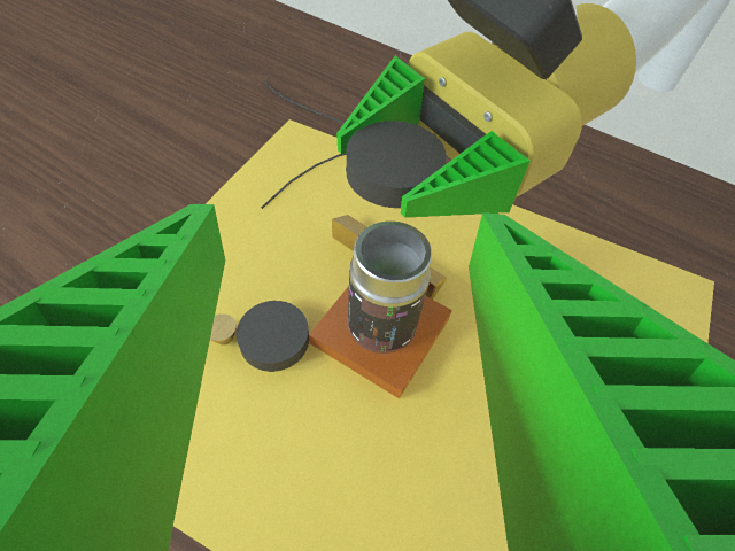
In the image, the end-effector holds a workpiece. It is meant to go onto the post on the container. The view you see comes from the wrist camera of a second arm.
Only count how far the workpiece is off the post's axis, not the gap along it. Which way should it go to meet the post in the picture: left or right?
Right

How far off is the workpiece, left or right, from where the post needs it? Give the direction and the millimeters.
5 mm left

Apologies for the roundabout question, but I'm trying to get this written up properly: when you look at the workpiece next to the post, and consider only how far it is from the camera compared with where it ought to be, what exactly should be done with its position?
Move it closer to the camera
